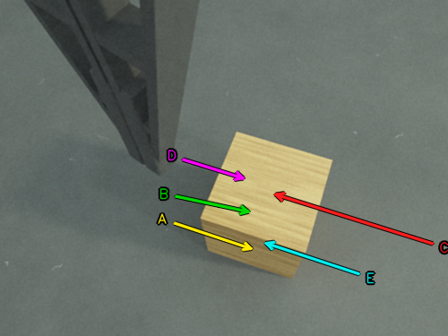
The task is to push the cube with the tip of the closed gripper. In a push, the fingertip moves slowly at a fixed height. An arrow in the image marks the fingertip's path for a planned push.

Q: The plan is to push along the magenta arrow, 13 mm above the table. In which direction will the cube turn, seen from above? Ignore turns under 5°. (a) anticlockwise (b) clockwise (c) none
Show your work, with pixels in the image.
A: The push goes from (183, 159) to (243, 178).
In the image, it goes mostly right.
The center of mass is at (265, 208). Projected to the push's height, it's at (264, 216).
The push's line passes above the center of mass.
Pushing right, above the center of mass, turns it clockwise.
Answer: b
